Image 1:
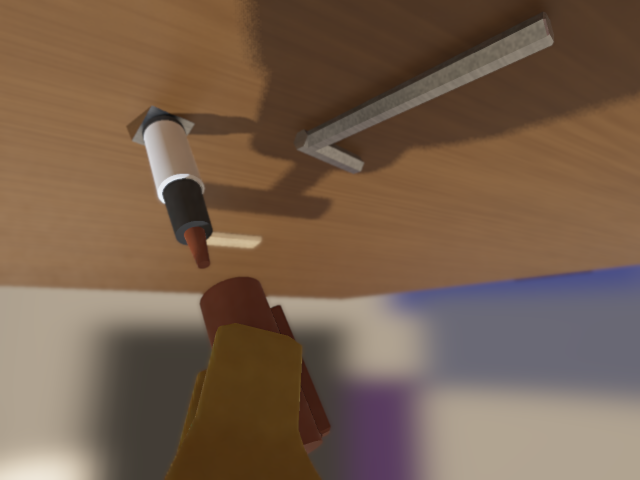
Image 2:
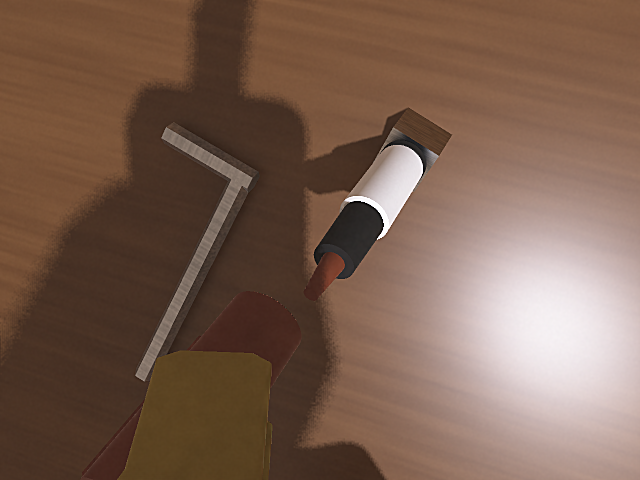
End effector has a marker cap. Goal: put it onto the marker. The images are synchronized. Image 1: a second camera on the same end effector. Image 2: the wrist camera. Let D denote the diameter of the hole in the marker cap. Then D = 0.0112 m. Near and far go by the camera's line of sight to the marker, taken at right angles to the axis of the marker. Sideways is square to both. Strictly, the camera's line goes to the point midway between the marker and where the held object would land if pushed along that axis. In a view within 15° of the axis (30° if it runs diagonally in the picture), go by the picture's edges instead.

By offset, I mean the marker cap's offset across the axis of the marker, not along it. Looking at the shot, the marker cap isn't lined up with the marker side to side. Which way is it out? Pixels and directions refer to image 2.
Left
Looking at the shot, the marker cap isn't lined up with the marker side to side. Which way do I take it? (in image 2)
Right
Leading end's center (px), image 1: (231, 294)
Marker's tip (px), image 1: (204, 265)
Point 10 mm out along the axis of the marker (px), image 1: (214, 298)
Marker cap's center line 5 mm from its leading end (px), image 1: (237, 312)
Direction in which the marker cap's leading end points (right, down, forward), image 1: [-0.41, -0.74, 0.54]
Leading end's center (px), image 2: (267, 320)
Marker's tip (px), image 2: (310, 294)
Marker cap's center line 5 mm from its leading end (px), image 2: (252, 339)
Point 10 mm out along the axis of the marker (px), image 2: (285, 330)
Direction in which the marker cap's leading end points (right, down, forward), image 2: [0.45, -0.58, 0.68]
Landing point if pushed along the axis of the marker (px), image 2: (292, 287)
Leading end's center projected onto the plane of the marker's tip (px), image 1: (220, 263)
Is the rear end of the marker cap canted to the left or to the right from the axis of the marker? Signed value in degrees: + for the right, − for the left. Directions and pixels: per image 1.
0
